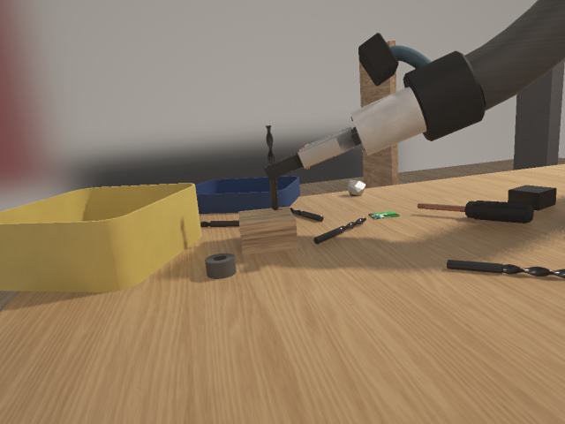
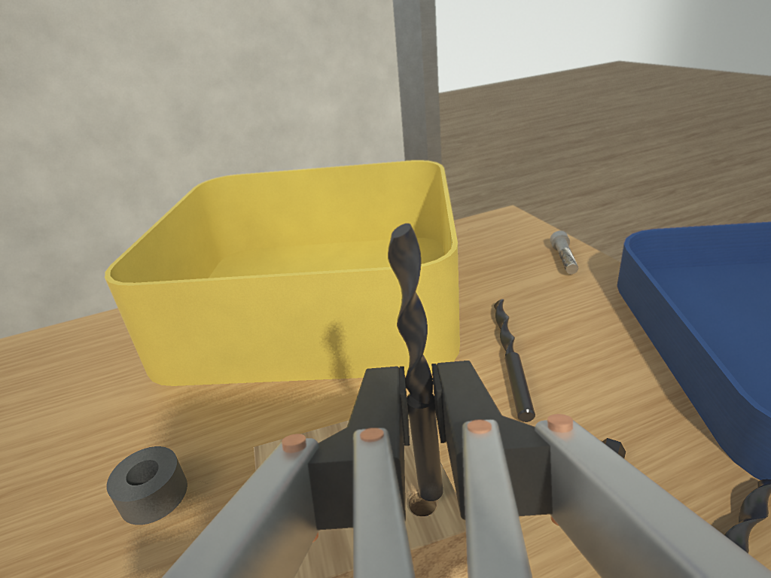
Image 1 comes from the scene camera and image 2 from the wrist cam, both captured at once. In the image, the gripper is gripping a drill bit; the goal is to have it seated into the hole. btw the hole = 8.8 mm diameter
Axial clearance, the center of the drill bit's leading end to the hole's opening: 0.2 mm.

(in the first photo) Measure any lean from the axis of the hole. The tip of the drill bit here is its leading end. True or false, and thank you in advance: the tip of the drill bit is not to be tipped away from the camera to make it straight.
True

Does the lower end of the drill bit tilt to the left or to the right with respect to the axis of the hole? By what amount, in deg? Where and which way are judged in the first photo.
0 degrees

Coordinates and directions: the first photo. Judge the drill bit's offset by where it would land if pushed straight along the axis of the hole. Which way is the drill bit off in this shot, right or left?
It's off to the left.

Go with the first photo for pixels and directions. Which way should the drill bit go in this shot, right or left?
It should go right.

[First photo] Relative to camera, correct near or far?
Near

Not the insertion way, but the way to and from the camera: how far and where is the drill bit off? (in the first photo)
3.6 mm too far from the camera
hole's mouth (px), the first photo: (277, 209)
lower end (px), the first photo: (275, 208)
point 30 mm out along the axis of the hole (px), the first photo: (275, 183)
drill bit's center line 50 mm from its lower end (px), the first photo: (271, 164)
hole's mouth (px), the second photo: (422, 502)
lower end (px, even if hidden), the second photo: (431, 492)
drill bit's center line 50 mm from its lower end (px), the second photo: (417, 372)
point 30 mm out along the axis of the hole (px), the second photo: (416, 435)
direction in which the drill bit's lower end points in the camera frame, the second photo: [0.12, 0.85, 0.52]
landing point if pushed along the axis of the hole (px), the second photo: (431, 492)
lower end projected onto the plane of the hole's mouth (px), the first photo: (275, 209)
